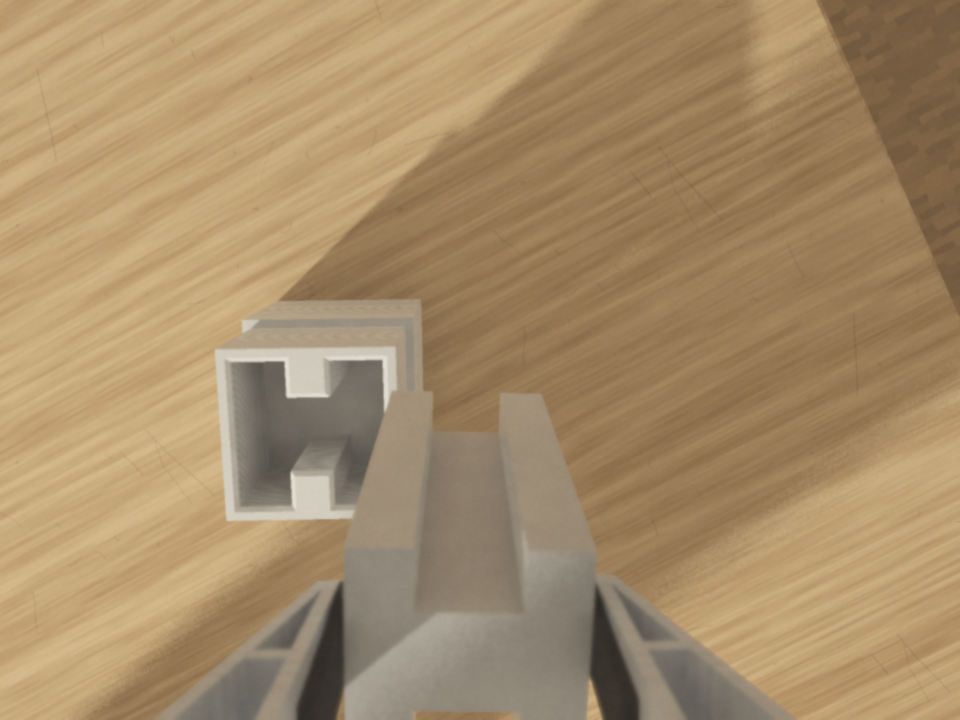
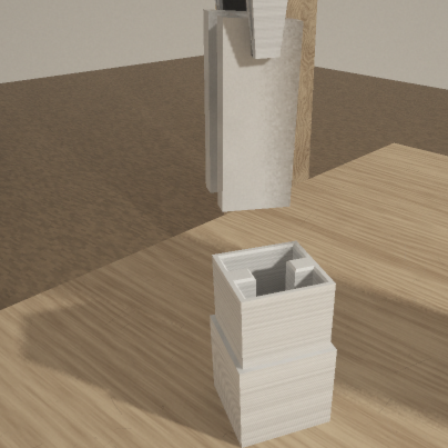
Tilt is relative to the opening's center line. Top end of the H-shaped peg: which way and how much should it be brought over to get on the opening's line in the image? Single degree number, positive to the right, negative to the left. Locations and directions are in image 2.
-2.3°
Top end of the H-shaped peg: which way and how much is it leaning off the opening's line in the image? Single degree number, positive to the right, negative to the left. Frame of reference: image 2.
2.3°
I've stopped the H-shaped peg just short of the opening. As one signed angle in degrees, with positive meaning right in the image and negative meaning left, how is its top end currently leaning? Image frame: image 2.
2.3°
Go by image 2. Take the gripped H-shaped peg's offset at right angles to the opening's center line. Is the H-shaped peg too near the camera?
No
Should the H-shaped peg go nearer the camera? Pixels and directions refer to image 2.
Yes
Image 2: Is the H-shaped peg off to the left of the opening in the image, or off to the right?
It's off to the left.
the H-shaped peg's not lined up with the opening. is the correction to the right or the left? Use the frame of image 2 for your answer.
to the right
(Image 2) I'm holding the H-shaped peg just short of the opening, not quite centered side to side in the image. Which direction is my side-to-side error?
Leftward.
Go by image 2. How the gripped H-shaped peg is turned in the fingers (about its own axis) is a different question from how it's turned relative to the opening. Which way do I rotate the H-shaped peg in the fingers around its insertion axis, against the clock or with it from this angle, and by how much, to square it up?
Against the clock, 2.2°
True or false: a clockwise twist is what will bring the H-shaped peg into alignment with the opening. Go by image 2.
False
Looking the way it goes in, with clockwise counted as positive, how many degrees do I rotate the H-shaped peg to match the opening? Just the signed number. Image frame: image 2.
-2.2
